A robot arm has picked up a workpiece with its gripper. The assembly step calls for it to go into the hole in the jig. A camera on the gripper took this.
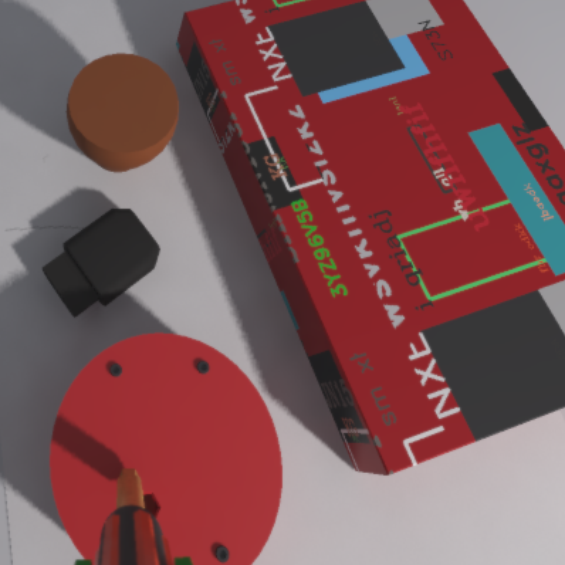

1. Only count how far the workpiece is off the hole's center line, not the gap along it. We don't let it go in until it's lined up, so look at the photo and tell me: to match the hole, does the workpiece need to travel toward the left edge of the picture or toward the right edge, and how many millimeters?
Toward the right edge, 5 mm
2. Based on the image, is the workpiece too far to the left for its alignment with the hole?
Yes
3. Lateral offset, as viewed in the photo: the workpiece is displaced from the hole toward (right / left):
Left
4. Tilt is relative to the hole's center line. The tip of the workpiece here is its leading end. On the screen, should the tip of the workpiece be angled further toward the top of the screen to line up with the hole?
No
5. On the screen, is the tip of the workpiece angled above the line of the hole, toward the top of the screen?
Yes
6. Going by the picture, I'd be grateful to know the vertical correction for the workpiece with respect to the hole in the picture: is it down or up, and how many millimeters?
Down, 8 mm
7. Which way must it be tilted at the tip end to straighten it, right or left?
left
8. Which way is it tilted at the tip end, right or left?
right
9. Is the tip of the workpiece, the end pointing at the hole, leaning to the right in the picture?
Yes
